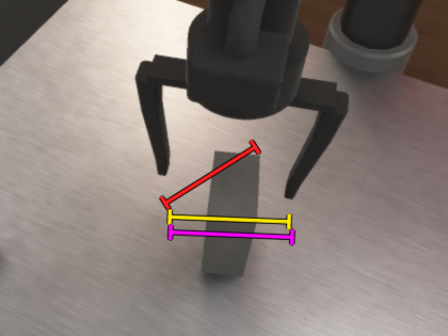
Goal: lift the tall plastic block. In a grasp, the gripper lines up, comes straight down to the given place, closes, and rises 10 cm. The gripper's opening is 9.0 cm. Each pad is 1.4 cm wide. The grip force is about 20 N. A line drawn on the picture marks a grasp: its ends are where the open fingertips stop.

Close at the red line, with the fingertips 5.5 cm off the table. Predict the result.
It slips out as the fingers close.
